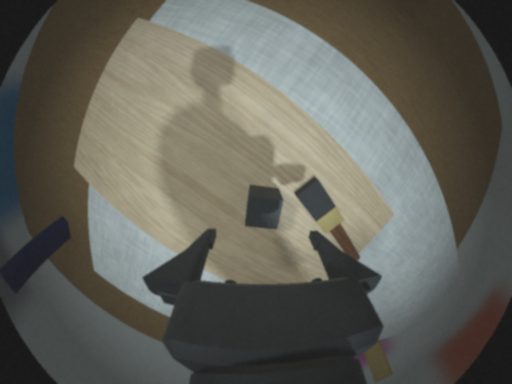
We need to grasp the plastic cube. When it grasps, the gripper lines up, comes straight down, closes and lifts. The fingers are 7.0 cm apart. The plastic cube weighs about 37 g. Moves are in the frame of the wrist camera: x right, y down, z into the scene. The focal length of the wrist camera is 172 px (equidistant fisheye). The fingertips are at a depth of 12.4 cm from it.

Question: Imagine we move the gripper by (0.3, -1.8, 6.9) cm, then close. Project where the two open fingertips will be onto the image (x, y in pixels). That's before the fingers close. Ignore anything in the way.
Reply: (232, 202) and (293, 204)

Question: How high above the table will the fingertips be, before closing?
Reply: 1.1 cm

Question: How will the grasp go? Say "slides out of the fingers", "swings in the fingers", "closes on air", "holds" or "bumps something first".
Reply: holds

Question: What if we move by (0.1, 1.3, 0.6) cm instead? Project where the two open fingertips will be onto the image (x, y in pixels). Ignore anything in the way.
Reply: (220, 246) and (307, 247)

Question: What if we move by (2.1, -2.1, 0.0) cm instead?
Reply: (244, 203) and (334, 205)

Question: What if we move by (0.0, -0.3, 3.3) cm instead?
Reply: (224, 221) and (298, 222)

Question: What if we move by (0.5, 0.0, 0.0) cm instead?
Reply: (222, 232) and (314, 233)

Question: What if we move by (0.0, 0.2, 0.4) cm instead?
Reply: (217, 233) and (307, 235)

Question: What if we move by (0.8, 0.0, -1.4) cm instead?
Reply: (223, 237) and (325, 237)

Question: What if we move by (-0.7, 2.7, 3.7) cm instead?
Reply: (219, 249) and (290, 251)
